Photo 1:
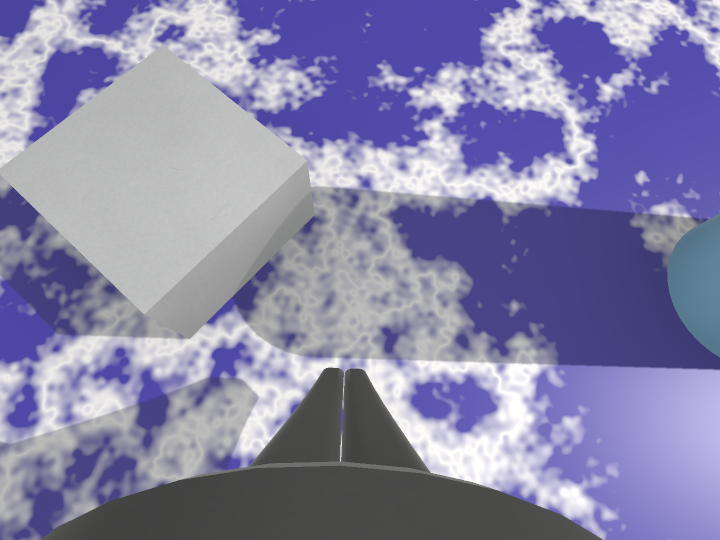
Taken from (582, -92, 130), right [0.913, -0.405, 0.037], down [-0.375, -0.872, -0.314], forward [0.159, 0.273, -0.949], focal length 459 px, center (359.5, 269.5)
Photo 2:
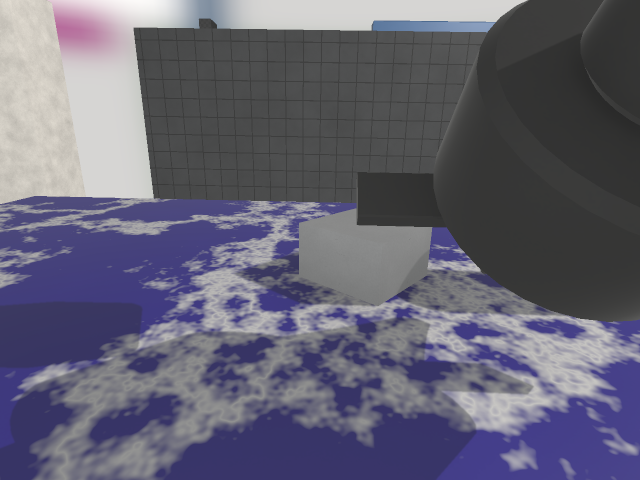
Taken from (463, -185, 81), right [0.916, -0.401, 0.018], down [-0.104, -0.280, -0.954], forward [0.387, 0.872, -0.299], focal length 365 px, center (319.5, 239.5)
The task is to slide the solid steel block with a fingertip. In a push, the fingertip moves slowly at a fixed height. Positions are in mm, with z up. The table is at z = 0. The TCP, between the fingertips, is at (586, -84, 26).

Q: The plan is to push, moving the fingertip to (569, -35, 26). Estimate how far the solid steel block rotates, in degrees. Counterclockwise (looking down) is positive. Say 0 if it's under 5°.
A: 0
